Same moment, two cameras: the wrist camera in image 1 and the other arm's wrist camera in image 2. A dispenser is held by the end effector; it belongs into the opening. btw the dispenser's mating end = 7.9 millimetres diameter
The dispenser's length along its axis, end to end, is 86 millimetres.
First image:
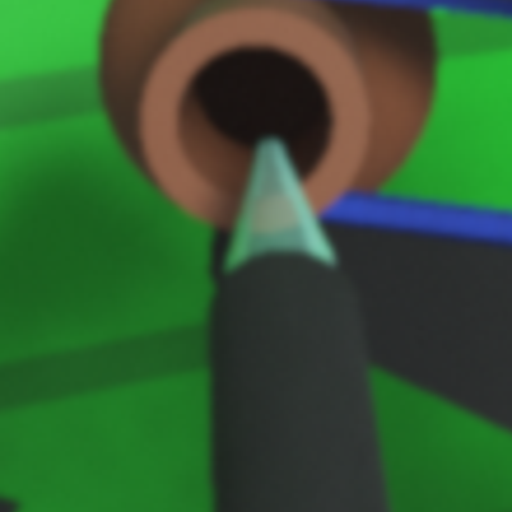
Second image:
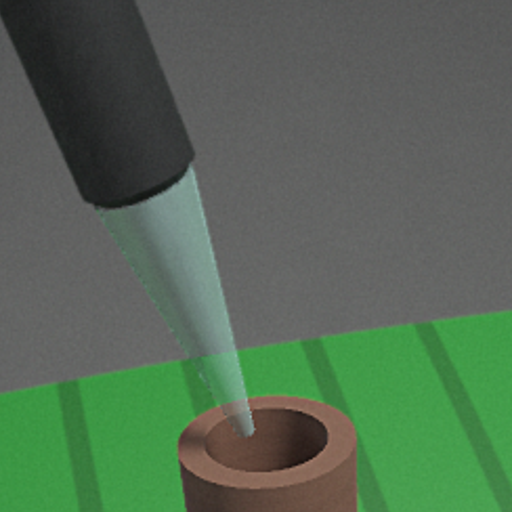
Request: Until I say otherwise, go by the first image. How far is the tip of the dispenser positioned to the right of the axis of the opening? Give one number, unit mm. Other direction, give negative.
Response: +1.1
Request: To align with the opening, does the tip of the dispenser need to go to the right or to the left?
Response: Left
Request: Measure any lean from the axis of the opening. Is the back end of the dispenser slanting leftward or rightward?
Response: It slants rightward.
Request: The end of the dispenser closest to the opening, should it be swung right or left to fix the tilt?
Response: It should be swung right.
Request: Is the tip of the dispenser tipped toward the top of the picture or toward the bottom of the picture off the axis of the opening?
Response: Up
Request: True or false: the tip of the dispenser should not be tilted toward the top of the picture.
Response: True
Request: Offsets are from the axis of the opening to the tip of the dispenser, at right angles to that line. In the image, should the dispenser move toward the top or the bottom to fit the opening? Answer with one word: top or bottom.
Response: top
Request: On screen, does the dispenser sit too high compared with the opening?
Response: No
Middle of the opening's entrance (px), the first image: (255, 121)
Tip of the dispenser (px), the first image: (269, 150)
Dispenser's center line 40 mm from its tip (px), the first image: (294, 446)
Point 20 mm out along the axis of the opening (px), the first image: (245, 165)
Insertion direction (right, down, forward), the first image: [0.02, -0.33, 0.94]
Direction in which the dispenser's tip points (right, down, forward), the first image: [-0.04, -0.56, 0.83]
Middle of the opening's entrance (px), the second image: (266, 438)
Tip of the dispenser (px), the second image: (245, 431)
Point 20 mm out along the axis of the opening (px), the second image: (248, 223)
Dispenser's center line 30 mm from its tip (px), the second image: (113, 116)
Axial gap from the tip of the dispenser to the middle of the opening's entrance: 1.6 mm
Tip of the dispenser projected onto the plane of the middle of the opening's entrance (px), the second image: (247, 447)
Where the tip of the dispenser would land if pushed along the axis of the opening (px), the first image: (270, 147)
